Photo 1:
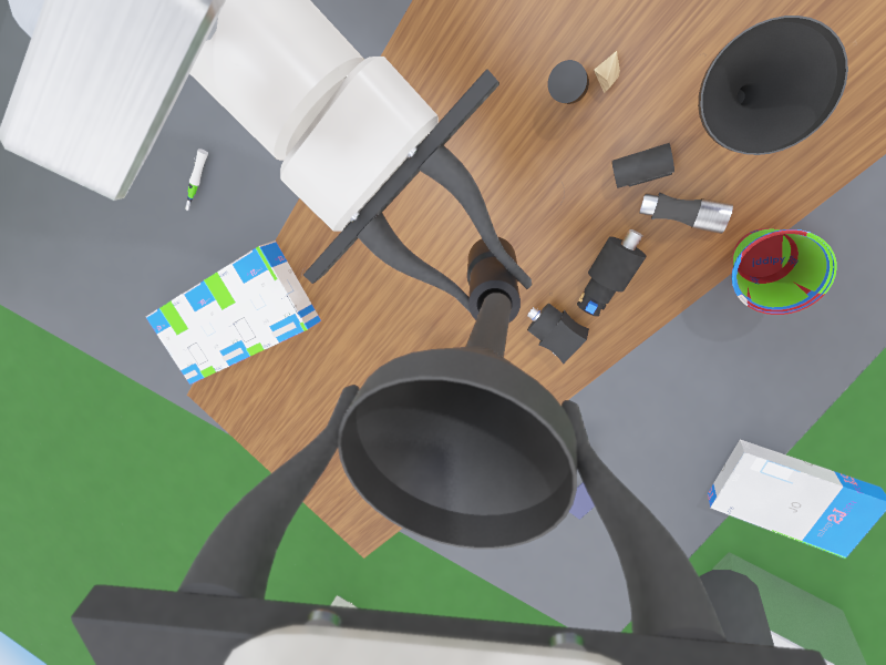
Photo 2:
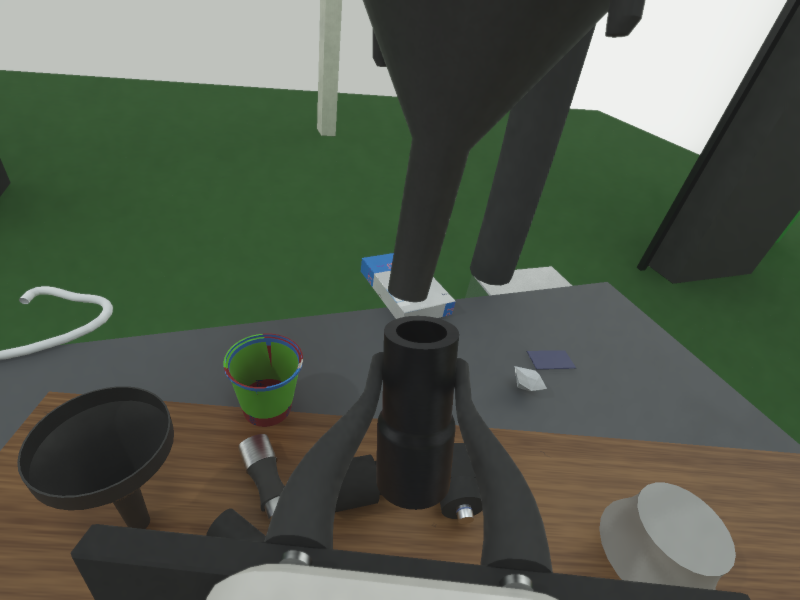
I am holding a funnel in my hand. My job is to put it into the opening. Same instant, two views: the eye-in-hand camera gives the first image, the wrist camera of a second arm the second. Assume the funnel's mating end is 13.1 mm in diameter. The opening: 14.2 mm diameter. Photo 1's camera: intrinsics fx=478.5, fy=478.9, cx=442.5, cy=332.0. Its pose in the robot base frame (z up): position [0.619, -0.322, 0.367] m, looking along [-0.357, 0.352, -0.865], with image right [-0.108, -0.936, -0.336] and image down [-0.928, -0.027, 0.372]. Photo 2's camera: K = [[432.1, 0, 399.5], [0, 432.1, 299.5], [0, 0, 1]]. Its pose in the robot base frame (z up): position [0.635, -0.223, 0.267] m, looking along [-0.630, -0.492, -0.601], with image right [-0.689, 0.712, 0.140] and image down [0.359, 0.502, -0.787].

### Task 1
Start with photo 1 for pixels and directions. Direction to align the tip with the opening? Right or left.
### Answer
left
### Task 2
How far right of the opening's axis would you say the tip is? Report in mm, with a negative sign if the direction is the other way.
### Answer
1.0
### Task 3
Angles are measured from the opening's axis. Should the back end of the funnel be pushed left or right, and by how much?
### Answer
Right, 9°
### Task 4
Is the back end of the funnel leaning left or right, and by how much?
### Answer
Left, 9°
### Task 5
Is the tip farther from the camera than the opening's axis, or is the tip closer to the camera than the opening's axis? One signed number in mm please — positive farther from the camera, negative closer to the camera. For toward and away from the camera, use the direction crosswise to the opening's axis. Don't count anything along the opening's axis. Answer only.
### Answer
-5.3
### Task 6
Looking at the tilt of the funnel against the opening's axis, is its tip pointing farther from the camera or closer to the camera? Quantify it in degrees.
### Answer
closer, 4°
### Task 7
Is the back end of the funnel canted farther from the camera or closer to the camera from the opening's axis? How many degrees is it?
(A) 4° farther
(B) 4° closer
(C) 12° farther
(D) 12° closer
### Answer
A
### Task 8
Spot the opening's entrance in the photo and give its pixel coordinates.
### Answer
(494, 304)
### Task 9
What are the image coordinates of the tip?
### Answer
(497, 305)
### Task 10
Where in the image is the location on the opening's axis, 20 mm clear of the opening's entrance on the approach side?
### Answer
(495, 327)
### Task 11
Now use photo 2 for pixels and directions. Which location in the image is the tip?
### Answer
(407, 292)
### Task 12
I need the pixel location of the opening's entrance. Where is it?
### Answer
(421, 331)
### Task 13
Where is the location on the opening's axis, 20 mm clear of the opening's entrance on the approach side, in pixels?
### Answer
(425, 262)
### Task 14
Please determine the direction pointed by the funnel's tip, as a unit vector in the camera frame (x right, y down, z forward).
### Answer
[-0.19, 0.88, 0.43]
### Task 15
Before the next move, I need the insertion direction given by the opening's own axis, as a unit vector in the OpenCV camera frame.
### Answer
[-0.03, 0.93, 0.38]
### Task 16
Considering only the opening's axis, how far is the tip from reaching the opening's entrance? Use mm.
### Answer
12.5 mm
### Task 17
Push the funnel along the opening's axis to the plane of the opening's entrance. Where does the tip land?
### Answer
(405, 335)
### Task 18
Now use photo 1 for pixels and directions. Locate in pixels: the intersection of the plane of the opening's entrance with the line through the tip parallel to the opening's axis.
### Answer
(496, 292)
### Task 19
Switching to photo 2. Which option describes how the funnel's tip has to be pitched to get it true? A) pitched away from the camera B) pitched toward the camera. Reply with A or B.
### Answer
B
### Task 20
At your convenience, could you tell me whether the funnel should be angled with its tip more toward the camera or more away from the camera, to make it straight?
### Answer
Toward
